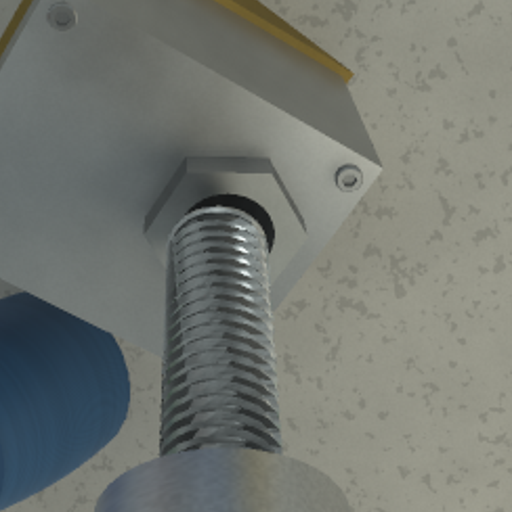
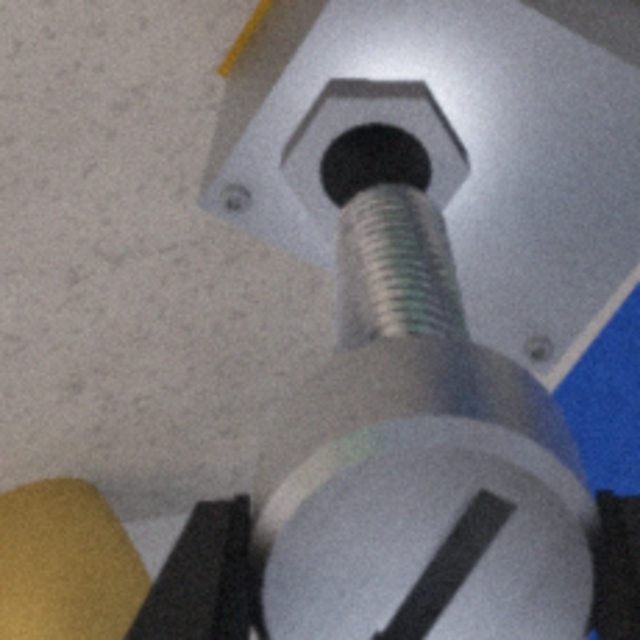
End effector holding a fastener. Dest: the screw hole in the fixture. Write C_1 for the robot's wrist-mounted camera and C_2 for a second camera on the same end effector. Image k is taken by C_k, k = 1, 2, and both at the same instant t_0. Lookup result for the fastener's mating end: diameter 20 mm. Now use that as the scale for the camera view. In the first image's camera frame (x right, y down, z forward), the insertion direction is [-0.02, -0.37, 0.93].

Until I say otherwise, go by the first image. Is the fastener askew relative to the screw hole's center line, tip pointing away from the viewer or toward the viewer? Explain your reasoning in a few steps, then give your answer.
Tip at (217, 242)
50 mm back along its center line: (220, 440)
If it were straight, that would be at (230, 403)
The difference has a component of 39.1 px away from the viewer
At about 4.75 px/mm, that's 39.1 / 4.75 = 8.2 mm
Its back end leans asin(8.2 / 50) = 9° that way, so its tip points toward the viewer
=> Toward

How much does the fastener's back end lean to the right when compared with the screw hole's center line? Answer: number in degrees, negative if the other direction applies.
-2

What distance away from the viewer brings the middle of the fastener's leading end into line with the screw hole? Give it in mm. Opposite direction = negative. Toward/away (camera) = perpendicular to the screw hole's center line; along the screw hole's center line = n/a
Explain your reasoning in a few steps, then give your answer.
The first image: tip at (217, 242), screw hole at (226, 236)
The second image: tip at (390, 234), screw hole at (375, 172)
Let g be the gap along the axis, d the offset away from the first image's camera, and s the offset to the right in the first image
s ≈ -1.9 mm
In the first image it looks 1.1 mm out along the axis: 0.5 g + 0.87 d + 0.01 s = 1.1
In the second image it looks 10.6 mm out along the axis: 0.53 g - 0.85 d + 0.06 s = 10.6
Solving: g = 11.6 mm, d = -5.4 mm
=> 5.4

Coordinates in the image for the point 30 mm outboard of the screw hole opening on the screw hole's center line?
(234, 317)

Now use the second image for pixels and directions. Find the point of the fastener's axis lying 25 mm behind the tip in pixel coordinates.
(398, 306)

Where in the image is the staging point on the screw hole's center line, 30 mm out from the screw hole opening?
(377, 275)

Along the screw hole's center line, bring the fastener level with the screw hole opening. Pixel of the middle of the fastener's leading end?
(389, 196)

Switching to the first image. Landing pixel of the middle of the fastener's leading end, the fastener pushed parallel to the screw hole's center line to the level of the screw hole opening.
(215, 215)

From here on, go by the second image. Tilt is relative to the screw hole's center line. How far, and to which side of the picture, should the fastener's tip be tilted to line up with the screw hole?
2° to the right

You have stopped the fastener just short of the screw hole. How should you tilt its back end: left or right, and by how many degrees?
Left, 2°
